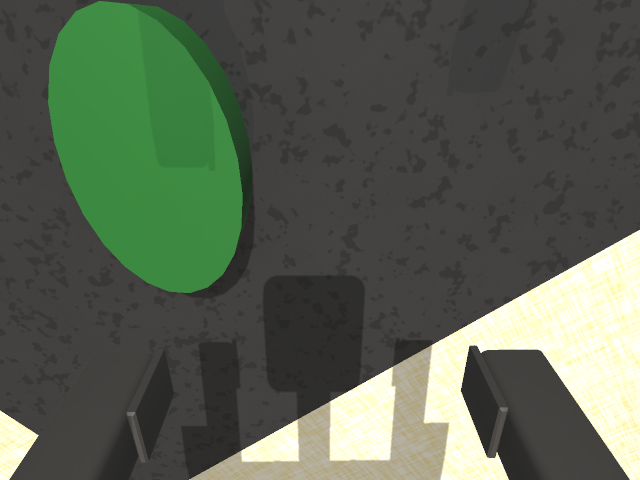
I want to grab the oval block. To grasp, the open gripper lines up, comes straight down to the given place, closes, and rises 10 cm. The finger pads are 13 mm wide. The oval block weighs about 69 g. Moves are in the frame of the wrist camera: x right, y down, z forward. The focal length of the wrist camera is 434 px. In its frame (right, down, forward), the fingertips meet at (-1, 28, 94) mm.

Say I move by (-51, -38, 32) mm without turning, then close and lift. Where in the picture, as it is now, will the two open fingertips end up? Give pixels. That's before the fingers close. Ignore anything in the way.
(33, 205) and (253, 204)

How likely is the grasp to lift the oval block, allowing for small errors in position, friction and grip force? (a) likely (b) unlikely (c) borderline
b

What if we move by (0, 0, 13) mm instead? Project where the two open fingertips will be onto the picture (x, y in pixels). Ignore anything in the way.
(188, 355) and (447, 352)

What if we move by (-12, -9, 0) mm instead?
(115, 327) and (410, 324)
